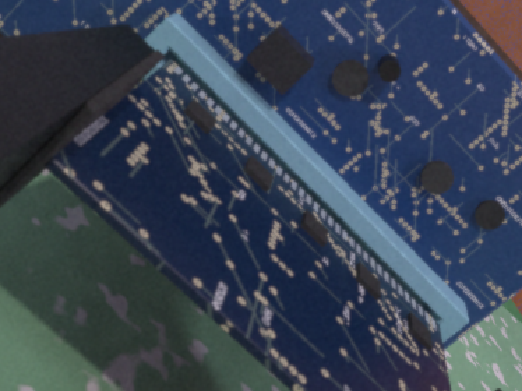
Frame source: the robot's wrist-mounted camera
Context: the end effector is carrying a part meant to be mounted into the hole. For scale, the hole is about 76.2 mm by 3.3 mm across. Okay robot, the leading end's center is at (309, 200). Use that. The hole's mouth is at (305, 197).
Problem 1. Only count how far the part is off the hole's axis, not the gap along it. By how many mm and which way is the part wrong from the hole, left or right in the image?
0.7 mm right
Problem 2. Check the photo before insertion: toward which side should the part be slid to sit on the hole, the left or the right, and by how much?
The left, 0.7 mm
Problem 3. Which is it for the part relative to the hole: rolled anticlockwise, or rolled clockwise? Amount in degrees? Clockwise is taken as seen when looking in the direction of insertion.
0°
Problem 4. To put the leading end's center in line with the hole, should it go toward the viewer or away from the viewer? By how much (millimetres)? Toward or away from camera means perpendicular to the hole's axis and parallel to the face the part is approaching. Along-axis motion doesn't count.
0.0 mm
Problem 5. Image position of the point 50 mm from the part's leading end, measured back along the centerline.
(284, 340)
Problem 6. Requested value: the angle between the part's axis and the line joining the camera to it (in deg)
22°
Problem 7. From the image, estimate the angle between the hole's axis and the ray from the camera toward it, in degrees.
22°
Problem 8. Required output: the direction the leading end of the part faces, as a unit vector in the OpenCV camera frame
[0.01, -0.30, 0.95]
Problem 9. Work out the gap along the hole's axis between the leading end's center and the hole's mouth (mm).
1.3 mm
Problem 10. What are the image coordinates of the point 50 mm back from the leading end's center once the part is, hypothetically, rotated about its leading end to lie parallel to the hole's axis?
(285, 340)
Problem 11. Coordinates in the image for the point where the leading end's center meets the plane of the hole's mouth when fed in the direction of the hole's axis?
(309, 198)
